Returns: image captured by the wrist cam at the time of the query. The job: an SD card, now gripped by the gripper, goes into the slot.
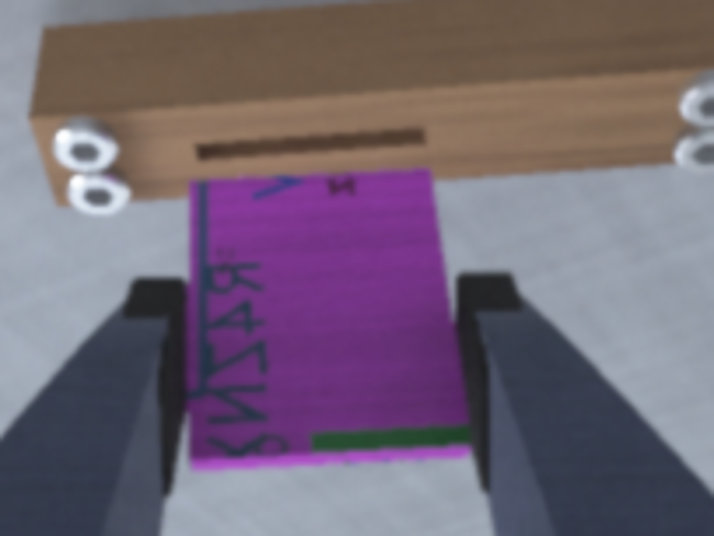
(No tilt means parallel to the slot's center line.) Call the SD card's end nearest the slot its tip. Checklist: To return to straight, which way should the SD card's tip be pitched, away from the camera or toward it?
The tip should be pitched 2° toward the camera.

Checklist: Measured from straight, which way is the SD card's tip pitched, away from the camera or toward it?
The tip is pitched 2° away from the camera.

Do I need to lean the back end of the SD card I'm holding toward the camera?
No.

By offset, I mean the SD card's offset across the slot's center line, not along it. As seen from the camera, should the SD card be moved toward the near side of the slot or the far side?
far

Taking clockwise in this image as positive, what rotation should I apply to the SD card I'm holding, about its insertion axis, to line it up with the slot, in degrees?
-4°

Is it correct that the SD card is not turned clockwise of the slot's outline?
No

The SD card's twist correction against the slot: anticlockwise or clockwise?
The twist correction is anticlockwise.

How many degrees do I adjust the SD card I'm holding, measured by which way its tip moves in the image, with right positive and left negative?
2°
